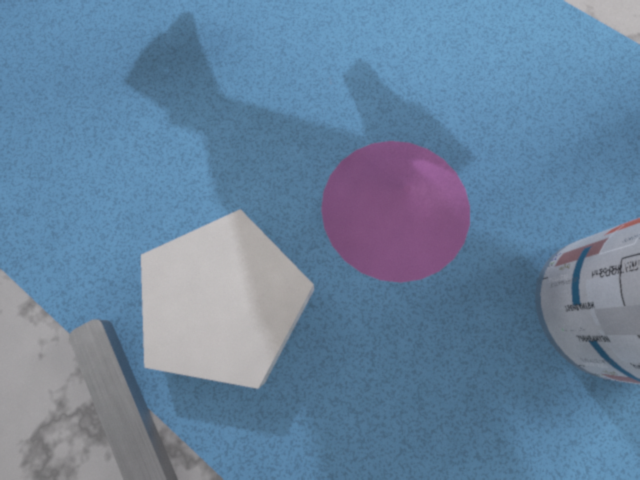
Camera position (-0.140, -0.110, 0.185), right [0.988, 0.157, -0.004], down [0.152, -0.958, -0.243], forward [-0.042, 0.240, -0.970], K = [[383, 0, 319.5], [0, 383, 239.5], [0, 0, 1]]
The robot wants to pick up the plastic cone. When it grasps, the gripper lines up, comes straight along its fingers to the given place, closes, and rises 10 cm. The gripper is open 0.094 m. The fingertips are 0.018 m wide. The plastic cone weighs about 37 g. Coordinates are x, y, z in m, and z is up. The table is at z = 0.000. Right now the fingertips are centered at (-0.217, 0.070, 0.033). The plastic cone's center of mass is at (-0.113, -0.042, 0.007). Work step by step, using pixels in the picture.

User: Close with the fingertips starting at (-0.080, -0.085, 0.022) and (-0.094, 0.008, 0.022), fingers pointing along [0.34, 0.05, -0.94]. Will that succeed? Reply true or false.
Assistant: Open fingertips: (470, 298) and (454, 102)
Their height above the table: 0.022 m
Way in: clear.
Between the pads: nothing. They close 0.004 m to the side of it.
Answer: false
